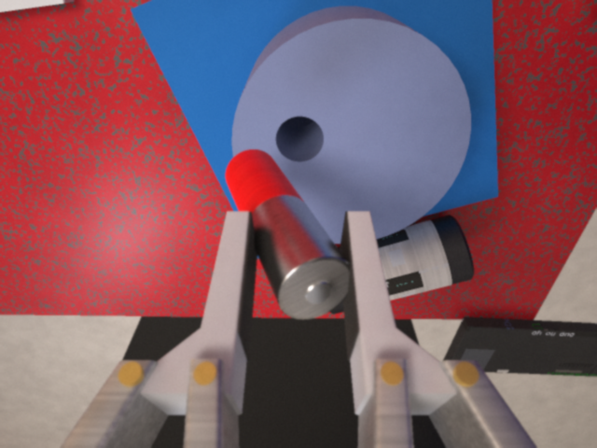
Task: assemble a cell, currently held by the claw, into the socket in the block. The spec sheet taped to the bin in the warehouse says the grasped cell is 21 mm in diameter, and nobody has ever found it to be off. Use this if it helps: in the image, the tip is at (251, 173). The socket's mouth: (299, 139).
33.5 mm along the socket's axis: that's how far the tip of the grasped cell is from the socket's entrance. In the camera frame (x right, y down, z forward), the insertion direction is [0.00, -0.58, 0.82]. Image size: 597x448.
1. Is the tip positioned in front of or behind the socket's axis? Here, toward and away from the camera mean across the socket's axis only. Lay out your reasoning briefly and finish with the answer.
Tip at (251, 173), socket at (299, 139)
Gap along the axis ≈ 33.5 mm
Pushed straight in, it lands at (258, 140)
Its miss has a component of 5.7 px away from the viewer
Scale that way ≈ 2.0 px/mm
Offset = 5.7 / 2.0 = 2.8 mm
So: Behind
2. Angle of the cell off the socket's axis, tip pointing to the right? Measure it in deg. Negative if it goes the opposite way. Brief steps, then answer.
Tip at (251, 173)
50 mm back along its center line: (292, 245)
If it were straight, that would be at (233, 253)
The difference has a component of 56.9 px to the right
At about 3.42 px/mm, that's 56.9 / 3.42 = 16.6 mm
Its back end leans asin(16.6 / 50) = 19° that way, so its tip points to the left
So: -19
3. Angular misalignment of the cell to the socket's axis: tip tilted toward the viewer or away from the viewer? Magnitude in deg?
Away, 4°
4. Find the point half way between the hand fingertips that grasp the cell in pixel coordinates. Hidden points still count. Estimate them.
(298, 232)
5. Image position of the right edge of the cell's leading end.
(276, 172)
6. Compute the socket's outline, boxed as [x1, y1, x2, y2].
[275, 116, 323, 161]
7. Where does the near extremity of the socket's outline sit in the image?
(303, 116)
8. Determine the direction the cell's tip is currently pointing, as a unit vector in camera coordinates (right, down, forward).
[-0.34, -0.53, 0.78]
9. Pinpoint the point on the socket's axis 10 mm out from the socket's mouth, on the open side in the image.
(299, 148)
